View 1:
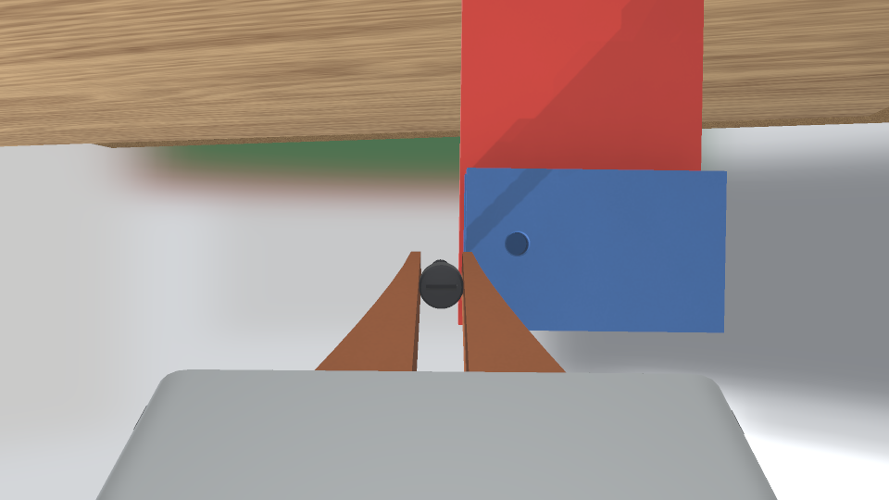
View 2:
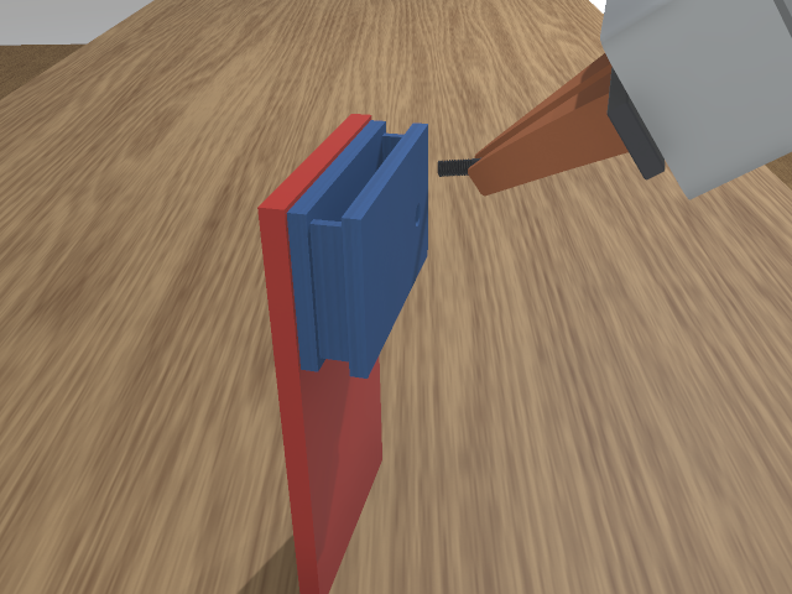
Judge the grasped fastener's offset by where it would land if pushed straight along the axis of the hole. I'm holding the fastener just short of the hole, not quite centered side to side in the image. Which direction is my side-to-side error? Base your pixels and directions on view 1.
Leftward.

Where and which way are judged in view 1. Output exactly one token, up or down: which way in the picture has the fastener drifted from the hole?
down

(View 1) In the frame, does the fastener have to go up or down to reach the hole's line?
It has to go up in the frame.

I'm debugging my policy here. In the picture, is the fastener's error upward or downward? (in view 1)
Downward

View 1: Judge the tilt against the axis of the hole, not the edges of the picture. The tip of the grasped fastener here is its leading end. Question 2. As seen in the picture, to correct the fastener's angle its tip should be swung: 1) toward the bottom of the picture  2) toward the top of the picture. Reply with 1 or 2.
1

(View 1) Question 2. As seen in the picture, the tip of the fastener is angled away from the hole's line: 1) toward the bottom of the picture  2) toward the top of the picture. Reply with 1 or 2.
2
